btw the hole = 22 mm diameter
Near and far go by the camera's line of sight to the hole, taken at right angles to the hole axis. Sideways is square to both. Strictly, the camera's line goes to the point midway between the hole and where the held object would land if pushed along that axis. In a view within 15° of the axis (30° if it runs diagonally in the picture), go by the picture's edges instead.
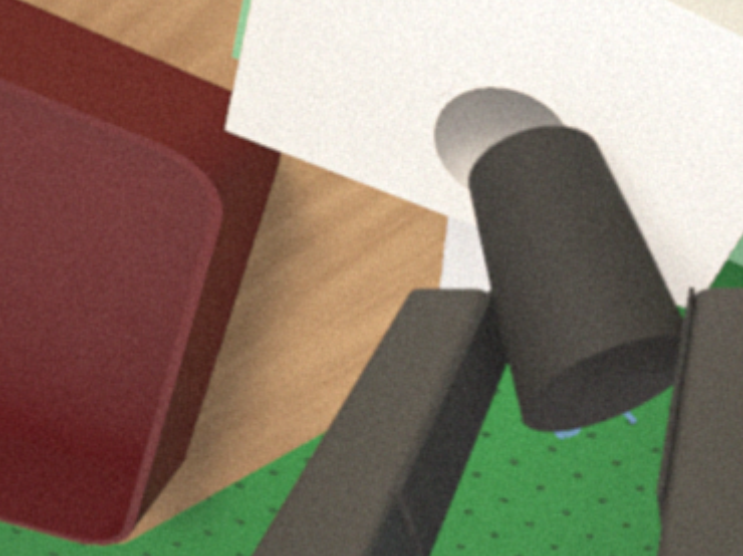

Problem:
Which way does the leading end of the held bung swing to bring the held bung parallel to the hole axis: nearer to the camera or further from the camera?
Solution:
further
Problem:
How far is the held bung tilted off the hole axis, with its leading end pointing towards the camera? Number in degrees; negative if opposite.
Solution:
5.7
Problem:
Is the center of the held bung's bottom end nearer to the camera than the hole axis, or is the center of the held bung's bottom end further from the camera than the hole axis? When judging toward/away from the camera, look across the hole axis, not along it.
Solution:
nearer
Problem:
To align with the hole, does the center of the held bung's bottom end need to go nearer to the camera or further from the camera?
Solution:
further
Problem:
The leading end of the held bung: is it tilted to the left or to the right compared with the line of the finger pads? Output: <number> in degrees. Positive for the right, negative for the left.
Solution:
-25.7
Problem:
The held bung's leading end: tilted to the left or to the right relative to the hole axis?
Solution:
left
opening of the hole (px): (504, 148)
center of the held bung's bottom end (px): (536, 169)
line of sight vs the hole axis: 36.9°
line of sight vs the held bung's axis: 53.6°
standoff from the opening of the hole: 7 mm
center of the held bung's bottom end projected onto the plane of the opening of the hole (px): (547, 146)
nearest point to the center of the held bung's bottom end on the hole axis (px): (491, 171)
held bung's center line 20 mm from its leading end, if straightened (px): (494, 255)
